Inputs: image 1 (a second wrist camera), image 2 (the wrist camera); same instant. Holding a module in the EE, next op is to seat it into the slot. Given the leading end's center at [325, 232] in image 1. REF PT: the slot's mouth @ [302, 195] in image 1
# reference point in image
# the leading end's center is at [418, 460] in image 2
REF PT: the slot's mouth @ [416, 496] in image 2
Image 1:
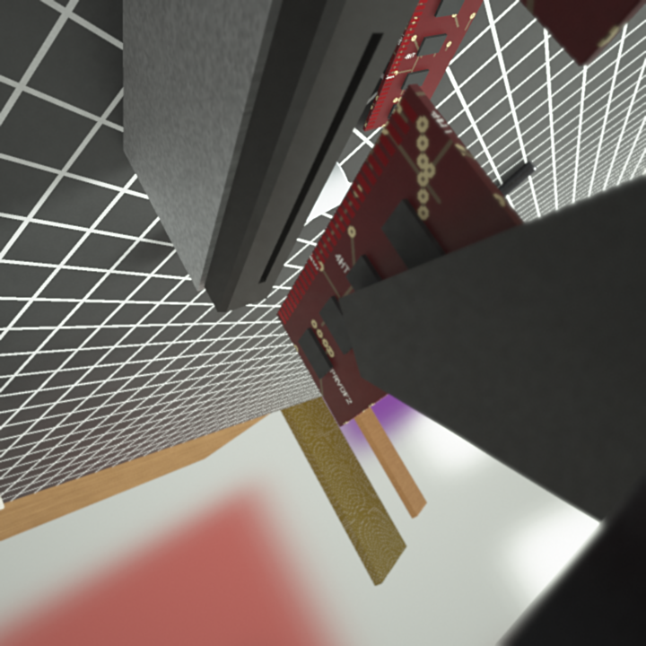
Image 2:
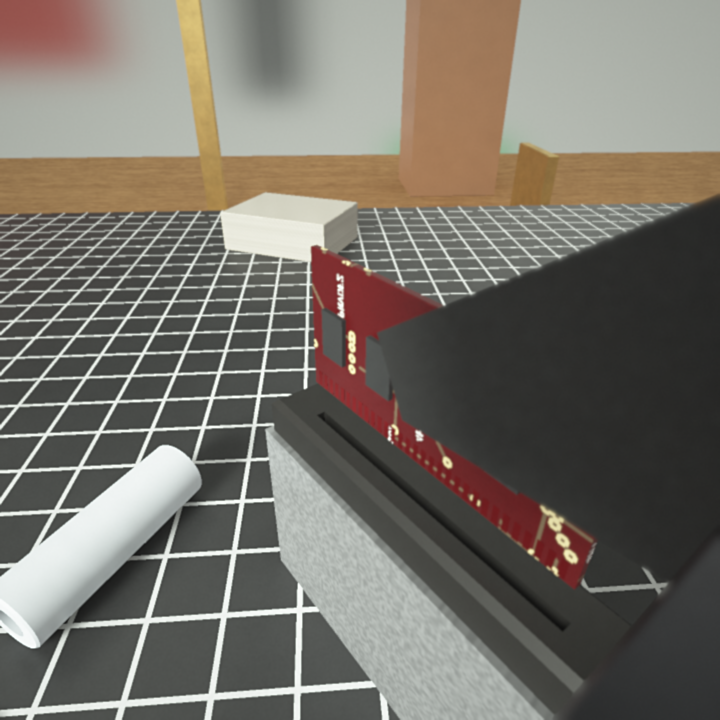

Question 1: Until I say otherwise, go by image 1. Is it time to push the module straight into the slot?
Yes. It's lined up and straight, so push it straight in.

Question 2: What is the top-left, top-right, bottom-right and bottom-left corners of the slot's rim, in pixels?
[370, 37], [382, 37], [265, 280], [258, 282]

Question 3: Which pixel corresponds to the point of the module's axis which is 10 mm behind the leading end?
[351, 275]

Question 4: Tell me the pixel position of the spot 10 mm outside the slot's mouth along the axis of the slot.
[328, 235]

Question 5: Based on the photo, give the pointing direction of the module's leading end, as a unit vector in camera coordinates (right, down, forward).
[-0.49, -0.83, 0.25]

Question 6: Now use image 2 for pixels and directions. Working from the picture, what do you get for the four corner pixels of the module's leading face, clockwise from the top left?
[319, 384], [325, 382], [573, 578], [567, 584]

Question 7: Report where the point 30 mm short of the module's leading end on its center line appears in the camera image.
[432, 311]

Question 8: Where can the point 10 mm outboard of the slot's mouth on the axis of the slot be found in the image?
[419, 457]

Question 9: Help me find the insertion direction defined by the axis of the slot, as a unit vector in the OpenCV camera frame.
[0.00, 0.85, 0.53]

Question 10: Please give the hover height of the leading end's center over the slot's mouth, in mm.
9.0 mm

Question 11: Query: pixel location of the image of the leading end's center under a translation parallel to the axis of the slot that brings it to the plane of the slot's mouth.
[415, 495]

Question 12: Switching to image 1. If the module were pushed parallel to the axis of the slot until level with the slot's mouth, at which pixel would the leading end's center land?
[302, 196]
